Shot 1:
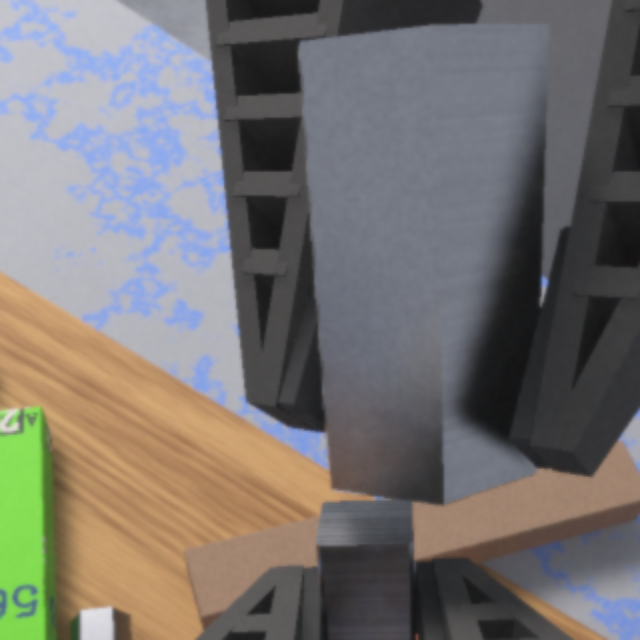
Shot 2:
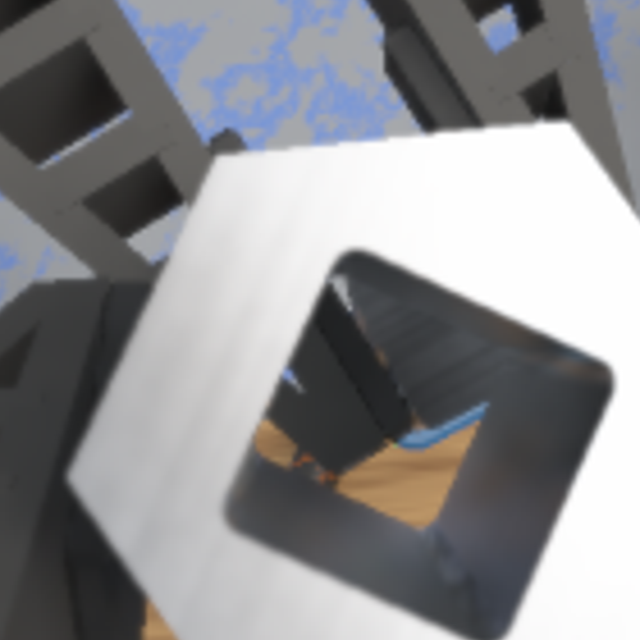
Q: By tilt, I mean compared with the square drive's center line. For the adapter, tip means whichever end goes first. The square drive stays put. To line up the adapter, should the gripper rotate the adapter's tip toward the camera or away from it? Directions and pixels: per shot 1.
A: Rotate the tip 4° away from the camera.
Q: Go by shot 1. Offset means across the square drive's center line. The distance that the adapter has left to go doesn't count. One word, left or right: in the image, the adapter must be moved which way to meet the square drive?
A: left
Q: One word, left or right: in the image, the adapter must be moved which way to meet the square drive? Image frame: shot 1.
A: left
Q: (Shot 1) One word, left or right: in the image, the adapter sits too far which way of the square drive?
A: right
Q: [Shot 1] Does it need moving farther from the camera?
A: No.
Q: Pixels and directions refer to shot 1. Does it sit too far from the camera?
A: Yes.
